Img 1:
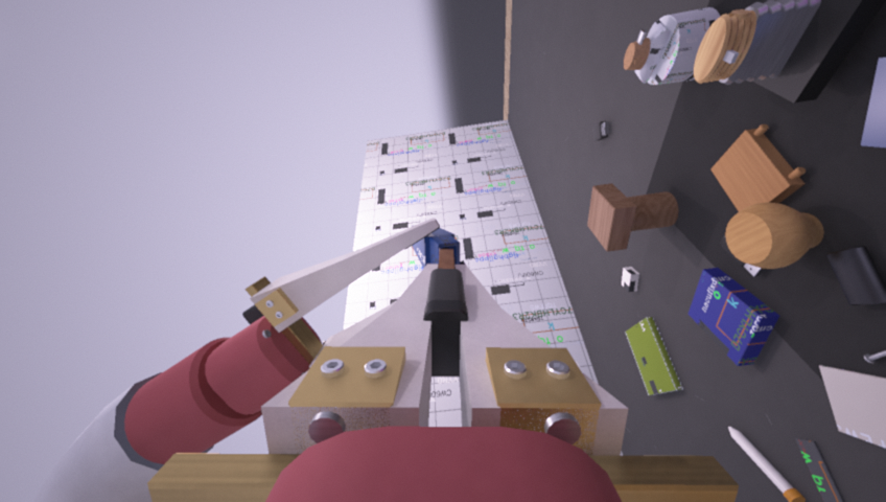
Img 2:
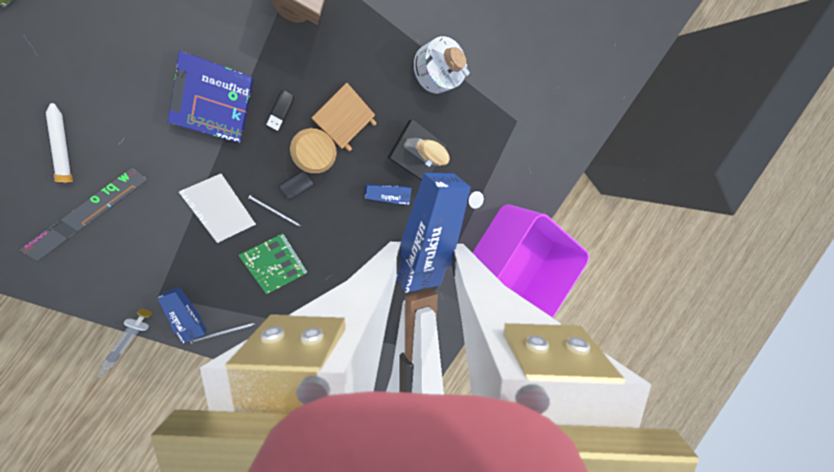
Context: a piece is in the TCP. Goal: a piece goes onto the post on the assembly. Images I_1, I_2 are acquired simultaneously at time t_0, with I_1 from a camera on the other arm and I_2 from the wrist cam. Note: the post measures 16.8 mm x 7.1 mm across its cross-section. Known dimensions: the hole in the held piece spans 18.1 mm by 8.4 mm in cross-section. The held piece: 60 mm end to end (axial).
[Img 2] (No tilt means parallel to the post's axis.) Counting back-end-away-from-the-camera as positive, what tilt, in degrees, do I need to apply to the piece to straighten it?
16 degrees
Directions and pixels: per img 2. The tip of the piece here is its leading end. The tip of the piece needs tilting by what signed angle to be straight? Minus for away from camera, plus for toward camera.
+16°
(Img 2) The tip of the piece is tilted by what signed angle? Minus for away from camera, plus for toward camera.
-16°
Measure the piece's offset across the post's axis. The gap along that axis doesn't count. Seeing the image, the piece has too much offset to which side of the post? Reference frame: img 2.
The left
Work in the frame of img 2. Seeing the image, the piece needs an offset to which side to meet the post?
The right
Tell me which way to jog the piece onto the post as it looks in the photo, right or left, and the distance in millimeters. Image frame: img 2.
Right, 2 millimeters
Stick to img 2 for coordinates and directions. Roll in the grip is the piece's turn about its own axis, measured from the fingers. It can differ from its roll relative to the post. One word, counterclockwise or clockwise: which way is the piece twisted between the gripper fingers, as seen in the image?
counterclockwise
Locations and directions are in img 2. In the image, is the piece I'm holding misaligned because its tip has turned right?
No
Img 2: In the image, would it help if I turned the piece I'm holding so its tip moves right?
Yes
